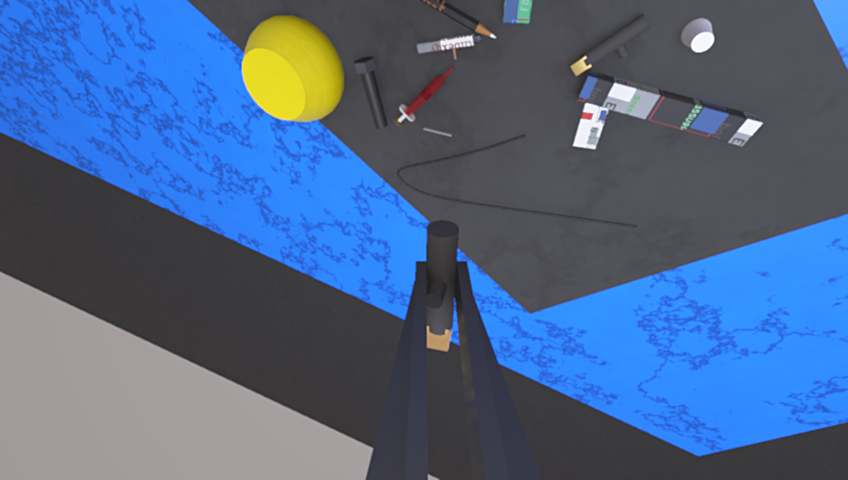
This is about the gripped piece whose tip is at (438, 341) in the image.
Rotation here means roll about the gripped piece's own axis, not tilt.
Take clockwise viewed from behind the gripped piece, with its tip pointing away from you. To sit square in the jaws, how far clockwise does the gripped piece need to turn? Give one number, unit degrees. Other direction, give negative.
-14
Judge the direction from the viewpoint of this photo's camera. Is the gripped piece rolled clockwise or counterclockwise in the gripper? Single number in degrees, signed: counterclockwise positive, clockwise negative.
-14
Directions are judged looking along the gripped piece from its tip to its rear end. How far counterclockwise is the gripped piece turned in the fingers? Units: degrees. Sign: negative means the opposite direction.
14
